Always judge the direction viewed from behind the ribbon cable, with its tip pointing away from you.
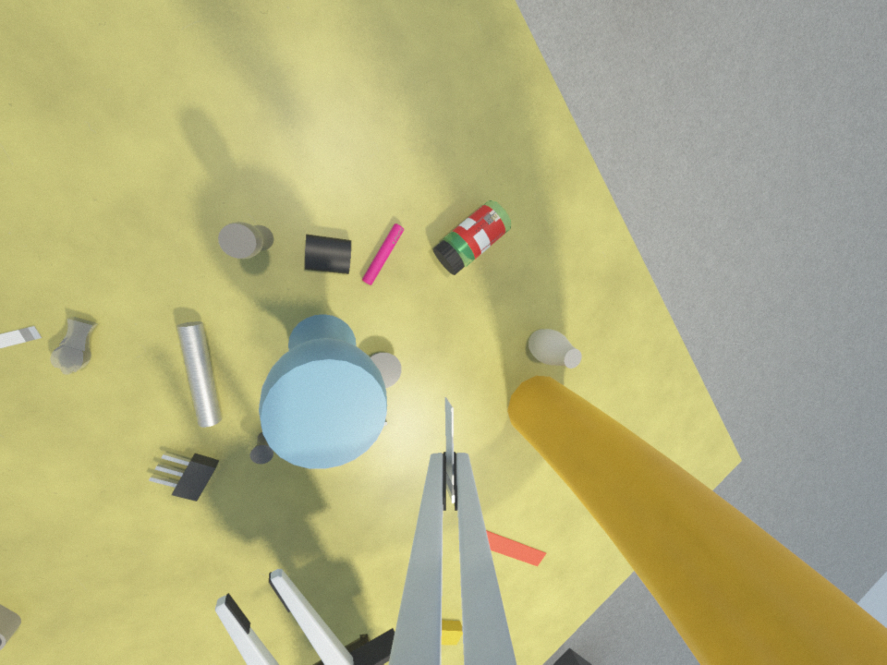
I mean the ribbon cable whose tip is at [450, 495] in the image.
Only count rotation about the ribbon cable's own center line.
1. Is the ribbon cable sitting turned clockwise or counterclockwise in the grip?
Counterclockwise
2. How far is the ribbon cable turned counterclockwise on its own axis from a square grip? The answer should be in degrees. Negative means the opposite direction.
+17
